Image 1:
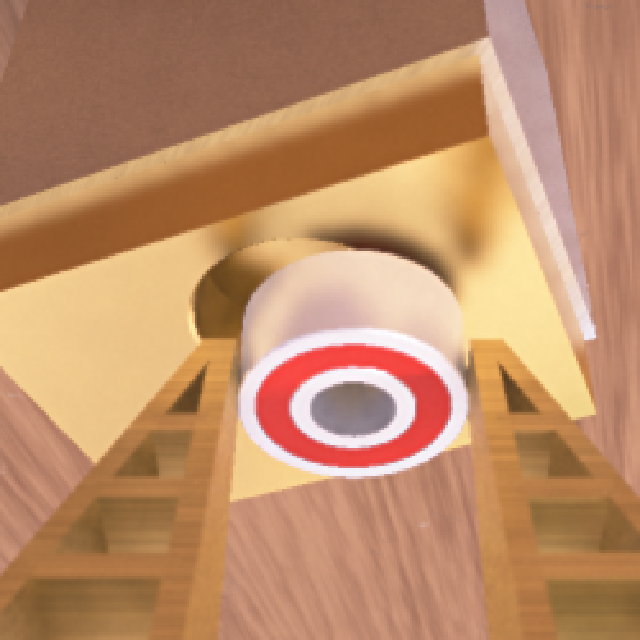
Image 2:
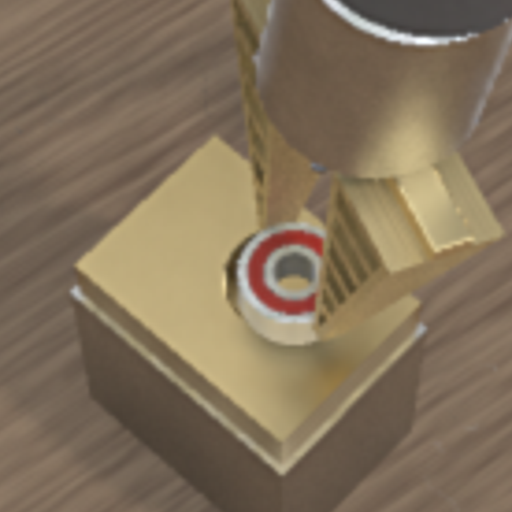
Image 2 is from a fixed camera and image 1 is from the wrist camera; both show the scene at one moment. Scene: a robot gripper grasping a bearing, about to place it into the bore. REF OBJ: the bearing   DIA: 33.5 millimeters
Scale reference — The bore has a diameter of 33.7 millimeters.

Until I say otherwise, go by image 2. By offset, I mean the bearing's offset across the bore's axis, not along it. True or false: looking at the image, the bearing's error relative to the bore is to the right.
True

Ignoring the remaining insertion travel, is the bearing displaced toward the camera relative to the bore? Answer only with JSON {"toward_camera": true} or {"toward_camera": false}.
{"toward_camera": true}

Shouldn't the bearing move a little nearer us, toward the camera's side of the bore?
No
